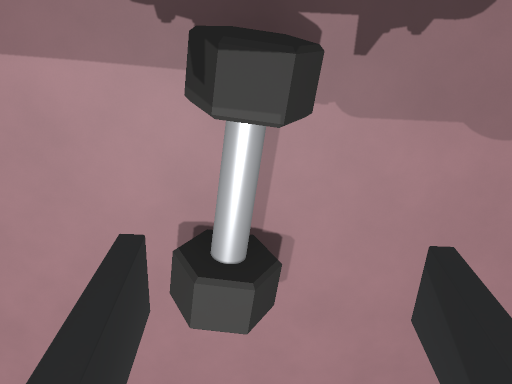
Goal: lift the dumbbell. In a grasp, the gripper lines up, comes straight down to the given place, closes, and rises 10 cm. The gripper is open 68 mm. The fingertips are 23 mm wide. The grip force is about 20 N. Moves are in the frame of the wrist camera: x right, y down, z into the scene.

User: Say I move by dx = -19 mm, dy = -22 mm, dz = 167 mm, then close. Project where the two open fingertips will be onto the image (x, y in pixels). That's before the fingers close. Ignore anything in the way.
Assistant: (182, 190) and (291, 195)

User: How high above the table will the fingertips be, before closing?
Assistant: 35 mm

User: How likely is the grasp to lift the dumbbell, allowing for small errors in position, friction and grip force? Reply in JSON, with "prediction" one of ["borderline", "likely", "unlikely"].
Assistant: {"prediction": "borderline"}
